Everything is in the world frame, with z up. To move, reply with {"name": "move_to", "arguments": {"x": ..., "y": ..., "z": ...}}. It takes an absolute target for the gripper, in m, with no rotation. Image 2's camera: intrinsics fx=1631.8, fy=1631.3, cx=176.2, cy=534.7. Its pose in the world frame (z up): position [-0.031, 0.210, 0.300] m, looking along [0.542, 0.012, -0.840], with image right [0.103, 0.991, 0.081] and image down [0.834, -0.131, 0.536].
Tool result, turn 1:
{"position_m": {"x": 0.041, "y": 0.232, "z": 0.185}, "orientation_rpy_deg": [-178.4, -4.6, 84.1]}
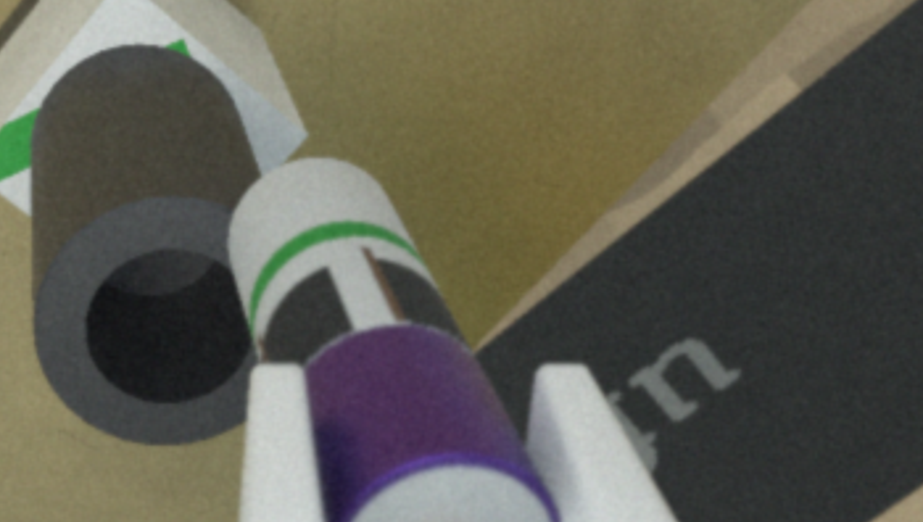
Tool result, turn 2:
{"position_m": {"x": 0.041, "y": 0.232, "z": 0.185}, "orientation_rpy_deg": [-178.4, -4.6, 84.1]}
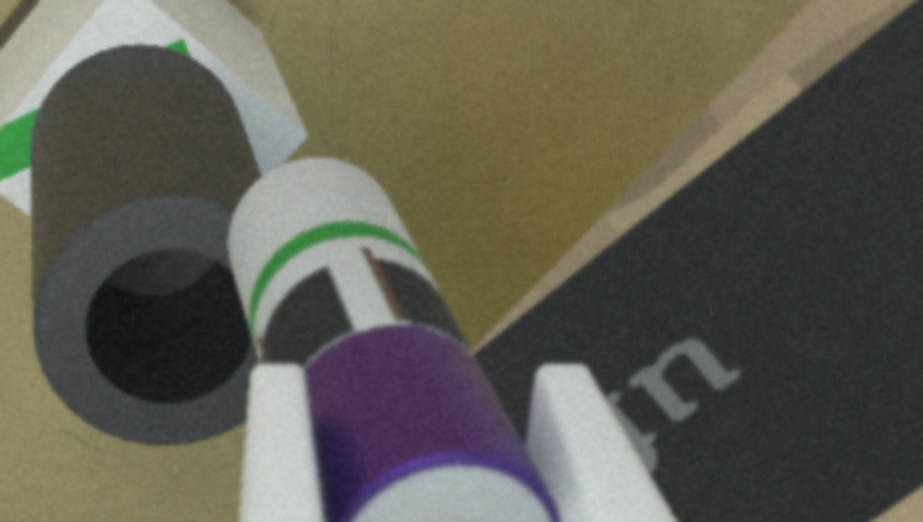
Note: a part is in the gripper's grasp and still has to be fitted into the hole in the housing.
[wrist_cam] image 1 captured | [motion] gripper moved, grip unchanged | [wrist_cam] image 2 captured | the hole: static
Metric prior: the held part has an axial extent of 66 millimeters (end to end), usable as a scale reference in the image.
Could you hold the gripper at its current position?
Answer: {"name": "move_to", "arguments": {"x": 0.041, "y": 0.232, "z": 0.185}}
